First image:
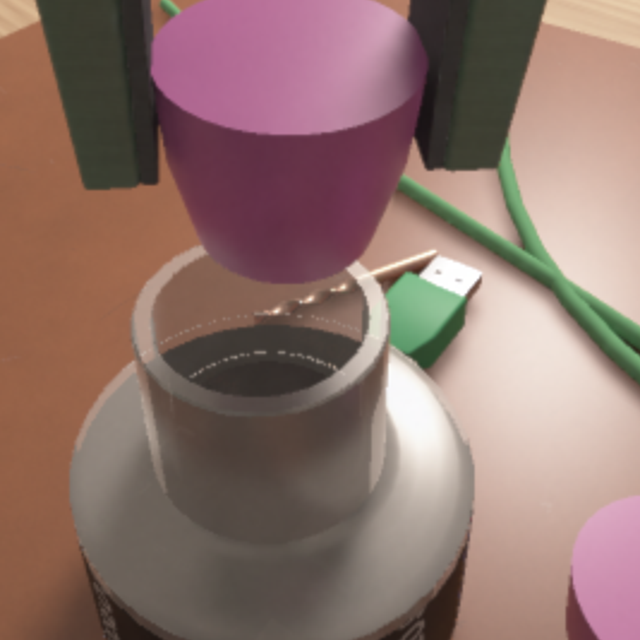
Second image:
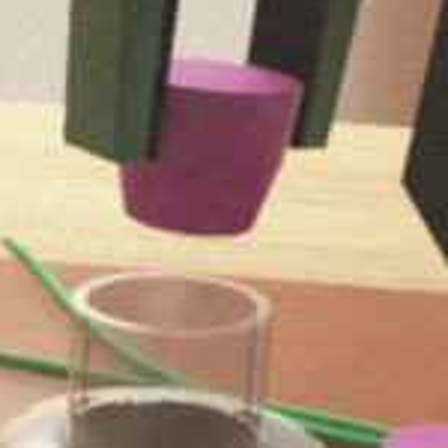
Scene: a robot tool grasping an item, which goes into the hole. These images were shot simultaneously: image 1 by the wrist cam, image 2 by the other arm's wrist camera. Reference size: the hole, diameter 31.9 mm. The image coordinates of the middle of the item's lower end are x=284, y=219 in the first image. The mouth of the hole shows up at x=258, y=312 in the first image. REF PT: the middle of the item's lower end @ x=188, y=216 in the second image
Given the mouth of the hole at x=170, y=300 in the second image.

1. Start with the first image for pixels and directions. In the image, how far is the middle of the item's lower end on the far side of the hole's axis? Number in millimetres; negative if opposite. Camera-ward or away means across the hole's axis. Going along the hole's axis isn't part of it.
1.7

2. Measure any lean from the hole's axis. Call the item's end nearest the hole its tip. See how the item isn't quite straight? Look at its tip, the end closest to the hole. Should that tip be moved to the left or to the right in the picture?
Right

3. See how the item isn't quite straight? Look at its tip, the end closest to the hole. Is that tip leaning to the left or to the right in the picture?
Left

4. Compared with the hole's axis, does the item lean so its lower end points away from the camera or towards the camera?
Away

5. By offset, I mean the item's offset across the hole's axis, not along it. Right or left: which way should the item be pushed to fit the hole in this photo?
It should be pushed to the left.

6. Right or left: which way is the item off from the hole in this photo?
It's off to the right.
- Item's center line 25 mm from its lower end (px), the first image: x=286, y=64
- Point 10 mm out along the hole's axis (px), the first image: x=255, y=259
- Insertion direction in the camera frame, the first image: [0.08, 0.82, 0.56]
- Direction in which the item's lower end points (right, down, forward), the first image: [0.03, 0.78, 0.63]
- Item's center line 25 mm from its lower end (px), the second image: x=207, y=84
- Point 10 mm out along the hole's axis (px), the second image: x=173, y=249
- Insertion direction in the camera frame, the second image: [-0.01, 0.95, 0.30]
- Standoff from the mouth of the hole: 15.4 mm
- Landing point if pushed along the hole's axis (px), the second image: x=183, y=294
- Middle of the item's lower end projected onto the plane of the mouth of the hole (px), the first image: x=287, y=302

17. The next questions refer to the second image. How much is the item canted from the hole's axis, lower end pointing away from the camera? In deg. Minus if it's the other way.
2.2

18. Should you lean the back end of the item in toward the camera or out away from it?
away
